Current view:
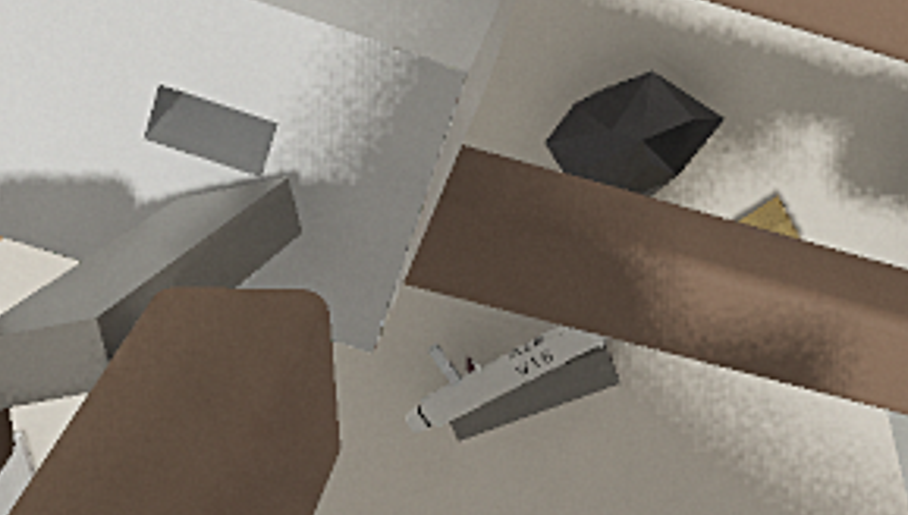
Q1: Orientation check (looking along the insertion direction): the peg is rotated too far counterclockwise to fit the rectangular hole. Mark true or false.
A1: True
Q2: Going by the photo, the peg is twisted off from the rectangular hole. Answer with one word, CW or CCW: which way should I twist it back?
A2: CW
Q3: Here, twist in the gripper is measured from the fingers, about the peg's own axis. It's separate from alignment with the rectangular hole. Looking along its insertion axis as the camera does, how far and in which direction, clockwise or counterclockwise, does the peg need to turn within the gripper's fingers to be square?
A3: It needs to turn 13° clockwise in the fingers.
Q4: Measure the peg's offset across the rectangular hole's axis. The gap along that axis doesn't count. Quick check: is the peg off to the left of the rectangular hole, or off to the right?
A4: It's off to the right.
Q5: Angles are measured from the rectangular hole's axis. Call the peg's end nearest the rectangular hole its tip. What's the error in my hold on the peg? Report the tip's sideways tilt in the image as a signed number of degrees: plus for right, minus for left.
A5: 4°
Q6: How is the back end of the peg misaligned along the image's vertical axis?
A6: Tilted up
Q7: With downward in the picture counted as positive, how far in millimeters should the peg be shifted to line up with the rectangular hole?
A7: -6 mm
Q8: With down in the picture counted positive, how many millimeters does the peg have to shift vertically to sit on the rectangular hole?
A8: -6 mm
